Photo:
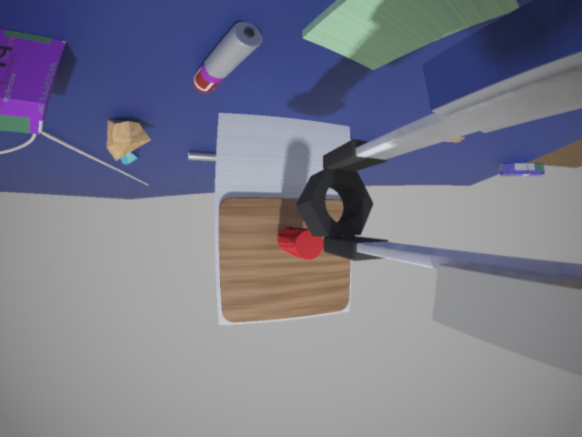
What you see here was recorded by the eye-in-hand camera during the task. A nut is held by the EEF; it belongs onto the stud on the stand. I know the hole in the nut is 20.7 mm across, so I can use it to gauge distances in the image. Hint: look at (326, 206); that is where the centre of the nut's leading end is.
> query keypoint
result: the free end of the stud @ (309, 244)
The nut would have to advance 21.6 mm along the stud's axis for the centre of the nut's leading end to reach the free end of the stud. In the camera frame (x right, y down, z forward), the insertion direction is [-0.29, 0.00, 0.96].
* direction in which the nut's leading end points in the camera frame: [-0.36, 0.07, 0.93]
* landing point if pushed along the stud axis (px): (312, 207)

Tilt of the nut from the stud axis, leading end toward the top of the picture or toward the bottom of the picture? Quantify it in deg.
down, 4°

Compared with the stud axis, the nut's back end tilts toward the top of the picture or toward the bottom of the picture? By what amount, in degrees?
up, 4°
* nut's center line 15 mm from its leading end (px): (341, 202)
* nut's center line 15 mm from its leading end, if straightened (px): (339, 205)
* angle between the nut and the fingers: 6°
